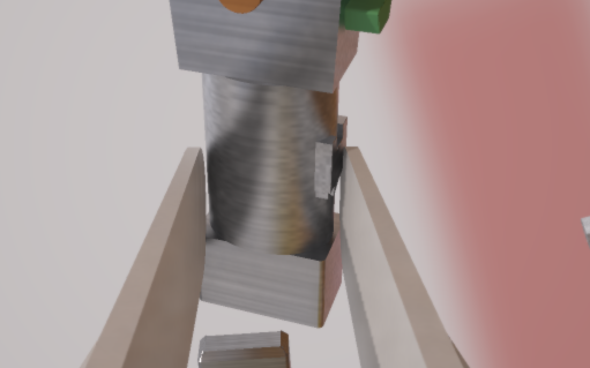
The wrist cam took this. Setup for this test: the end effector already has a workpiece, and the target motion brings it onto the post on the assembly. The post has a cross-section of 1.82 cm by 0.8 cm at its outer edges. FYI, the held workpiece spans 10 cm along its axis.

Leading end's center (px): [271, 290]
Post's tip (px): [243, 341]
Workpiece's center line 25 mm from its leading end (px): [270, 185]
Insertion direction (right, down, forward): [0.07, 0.91, 0.41]
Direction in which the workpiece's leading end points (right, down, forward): [0.00, 0.85, 0.53]
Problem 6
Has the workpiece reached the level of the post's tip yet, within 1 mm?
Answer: No
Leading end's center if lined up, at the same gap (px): [237, 292]
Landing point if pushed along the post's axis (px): [275, 339]
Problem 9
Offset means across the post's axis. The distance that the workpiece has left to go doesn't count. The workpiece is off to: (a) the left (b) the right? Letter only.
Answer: b
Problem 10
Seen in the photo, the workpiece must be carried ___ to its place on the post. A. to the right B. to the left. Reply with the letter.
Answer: B
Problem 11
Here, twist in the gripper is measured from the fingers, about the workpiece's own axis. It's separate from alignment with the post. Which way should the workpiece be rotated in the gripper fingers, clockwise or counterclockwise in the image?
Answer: Counterclockwise
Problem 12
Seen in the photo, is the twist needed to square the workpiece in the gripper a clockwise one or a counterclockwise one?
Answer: It's a counterclockwise twist.
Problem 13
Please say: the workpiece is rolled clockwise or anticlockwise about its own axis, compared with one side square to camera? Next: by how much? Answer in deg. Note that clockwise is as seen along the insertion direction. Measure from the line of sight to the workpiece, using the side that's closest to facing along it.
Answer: 19.4 degrees clockwise
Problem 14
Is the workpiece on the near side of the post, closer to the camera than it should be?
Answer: Yes
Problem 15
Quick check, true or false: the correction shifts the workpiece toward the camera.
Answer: False
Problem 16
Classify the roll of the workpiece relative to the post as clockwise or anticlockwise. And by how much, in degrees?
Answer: 19.2 degrees clockwise
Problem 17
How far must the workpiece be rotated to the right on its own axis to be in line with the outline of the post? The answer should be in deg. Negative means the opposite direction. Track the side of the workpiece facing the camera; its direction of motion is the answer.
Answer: 19.2
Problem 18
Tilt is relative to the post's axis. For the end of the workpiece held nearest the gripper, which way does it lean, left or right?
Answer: right
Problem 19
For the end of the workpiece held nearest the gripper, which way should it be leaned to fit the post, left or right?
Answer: left
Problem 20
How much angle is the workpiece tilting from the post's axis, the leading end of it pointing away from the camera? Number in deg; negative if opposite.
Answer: 8.2
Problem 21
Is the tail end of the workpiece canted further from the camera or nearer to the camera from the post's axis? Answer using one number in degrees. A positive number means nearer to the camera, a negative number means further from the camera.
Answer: 8.2
